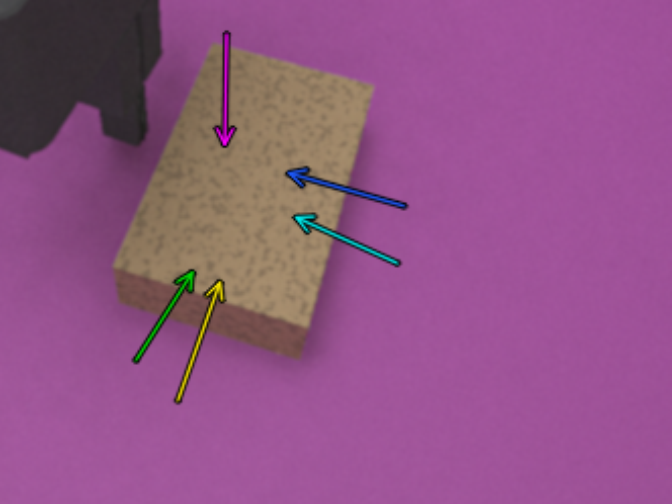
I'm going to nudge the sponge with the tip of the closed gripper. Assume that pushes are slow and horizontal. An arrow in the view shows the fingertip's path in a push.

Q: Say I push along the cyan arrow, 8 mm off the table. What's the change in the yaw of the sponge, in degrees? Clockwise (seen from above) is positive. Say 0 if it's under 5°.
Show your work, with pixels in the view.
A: The push goes from (397, 263) to (296, 217).
In the view, it goes mostly left.
The center of mass is at (252, 188). Projected to the push's height, it's at (252, 197).
The push's line passes through the center of mass.
Pushing left, through the center of mass, slides it with almost no turn.
Answer: 0
